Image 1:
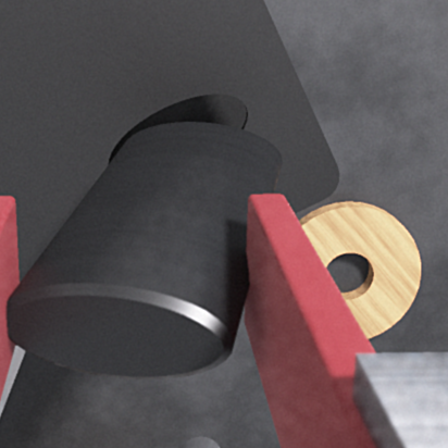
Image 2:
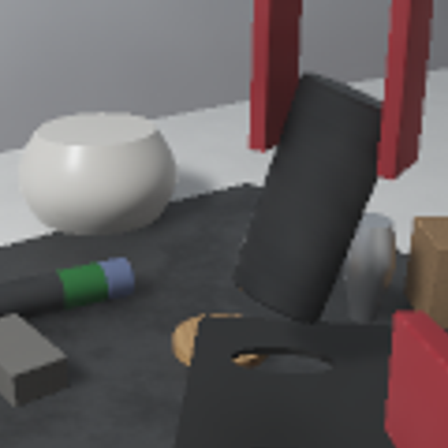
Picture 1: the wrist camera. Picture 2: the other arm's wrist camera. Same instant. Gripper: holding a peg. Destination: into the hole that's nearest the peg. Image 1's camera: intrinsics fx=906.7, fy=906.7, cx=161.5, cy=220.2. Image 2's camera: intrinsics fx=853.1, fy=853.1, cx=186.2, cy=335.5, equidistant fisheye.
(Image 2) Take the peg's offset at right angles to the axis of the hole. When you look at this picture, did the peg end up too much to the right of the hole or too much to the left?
left

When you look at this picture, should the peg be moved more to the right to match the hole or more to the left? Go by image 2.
right

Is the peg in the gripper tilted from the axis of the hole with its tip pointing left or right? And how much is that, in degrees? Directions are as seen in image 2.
left, 16°

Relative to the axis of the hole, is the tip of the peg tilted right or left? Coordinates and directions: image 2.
left

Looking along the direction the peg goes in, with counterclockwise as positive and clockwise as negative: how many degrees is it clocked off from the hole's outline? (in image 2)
-26°
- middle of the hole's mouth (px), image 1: (177, 140)
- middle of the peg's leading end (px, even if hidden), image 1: (202, 154)
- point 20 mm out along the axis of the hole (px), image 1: (182, 161)
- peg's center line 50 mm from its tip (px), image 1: (147, 262)
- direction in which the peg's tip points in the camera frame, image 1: [0.21, -0.40, 0.89]
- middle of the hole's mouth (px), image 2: (283, 360)
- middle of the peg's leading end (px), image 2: (273, 300)
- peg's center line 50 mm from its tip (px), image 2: (327, 160)
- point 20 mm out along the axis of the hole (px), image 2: (287, 307)
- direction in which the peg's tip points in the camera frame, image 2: [-0.27, 0.82, 0.51]
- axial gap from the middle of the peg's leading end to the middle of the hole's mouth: 22 mm
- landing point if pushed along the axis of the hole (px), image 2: (269, 359)
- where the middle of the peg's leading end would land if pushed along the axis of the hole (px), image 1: (194, 131)
